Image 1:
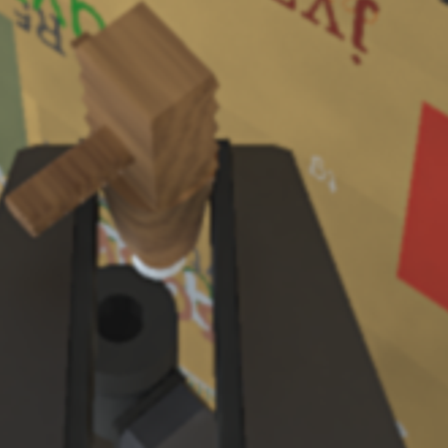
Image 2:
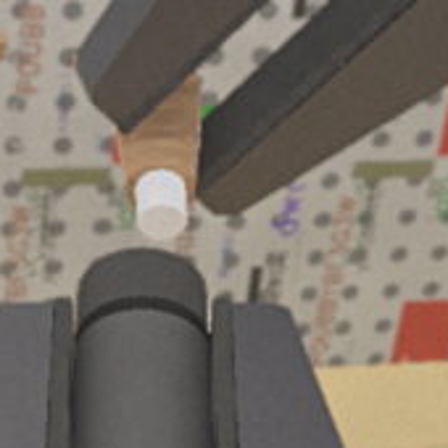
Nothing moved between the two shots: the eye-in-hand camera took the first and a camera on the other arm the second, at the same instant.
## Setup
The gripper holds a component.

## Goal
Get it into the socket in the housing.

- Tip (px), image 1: x=159, y=254
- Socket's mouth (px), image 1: x=119, y=318
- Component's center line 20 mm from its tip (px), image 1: x=152, y=148
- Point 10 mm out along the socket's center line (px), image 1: x=114, y=279
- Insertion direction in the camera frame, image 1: [0.04, 0.41, 0.91]
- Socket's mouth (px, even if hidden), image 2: x=142, y=294
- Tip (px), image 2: x=162, y=222
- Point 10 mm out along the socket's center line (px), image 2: x=142, y=216
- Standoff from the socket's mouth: 13.2 mm
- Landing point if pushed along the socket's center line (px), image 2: x=163, y=324
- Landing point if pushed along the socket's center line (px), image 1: x=161, y=308

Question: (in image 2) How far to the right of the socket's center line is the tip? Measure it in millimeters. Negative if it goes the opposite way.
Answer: 1.8

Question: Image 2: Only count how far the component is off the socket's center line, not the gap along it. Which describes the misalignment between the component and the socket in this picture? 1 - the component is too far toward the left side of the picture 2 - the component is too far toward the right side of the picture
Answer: 2

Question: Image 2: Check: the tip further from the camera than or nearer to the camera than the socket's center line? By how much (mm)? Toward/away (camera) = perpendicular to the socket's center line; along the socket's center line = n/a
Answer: 3.7 mm further

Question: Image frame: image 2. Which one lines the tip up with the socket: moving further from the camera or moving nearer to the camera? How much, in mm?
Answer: 3.7 mm nearer

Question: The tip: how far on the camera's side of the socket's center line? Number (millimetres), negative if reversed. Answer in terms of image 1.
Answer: -0.7

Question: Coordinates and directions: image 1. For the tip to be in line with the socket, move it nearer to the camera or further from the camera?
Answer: Nearer
